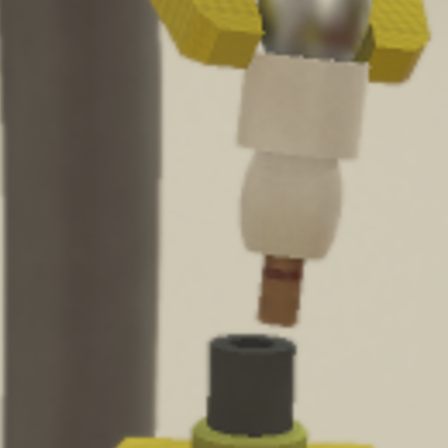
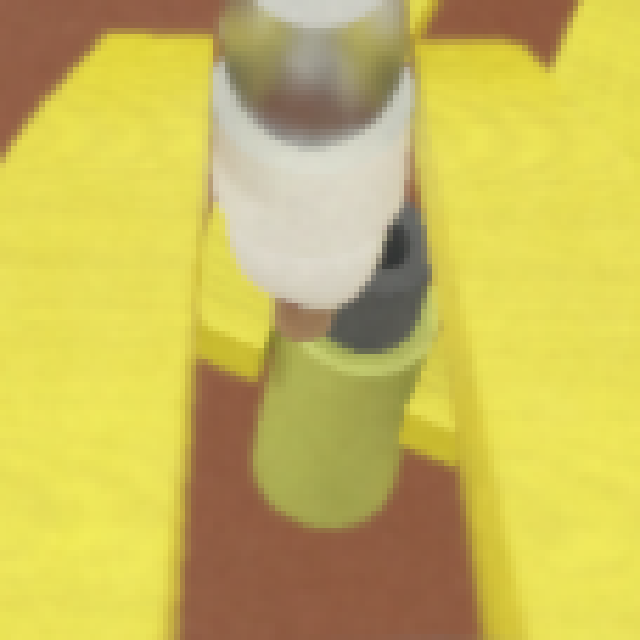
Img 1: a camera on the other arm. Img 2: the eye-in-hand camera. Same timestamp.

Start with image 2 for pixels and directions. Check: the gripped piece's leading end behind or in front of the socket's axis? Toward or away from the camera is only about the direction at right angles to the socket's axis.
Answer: In front
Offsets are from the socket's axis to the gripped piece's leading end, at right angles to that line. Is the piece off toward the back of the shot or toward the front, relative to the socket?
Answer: Toward the front
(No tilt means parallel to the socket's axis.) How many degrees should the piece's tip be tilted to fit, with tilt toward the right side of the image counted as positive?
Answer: -5°
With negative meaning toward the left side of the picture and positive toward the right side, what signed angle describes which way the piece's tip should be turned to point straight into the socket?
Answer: -5°
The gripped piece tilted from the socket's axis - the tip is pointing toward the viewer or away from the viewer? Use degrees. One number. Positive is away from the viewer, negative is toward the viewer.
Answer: 1
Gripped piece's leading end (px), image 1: [276, 322]
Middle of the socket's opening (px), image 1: [252, 343]
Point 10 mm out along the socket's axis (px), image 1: [255, 243]
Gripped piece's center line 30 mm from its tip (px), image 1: [310, 34]
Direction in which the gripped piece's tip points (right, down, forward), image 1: [-0.11, 0.99, 0.12]
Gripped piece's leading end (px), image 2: [302, 318]
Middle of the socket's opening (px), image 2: [379, 242]
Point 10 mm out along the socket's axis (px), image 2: [398, 164]
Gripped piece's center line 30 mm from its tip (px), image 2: [313, 68]
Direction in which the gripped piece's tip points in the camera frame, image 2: [0.00, 0.67, 0.74]
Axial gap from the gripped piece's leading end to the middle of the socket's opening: 0 mm
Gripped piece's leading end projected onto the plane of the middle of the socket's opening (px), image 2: [301, 320]
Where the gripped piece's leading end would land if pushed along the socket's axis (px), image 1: [276, 326]
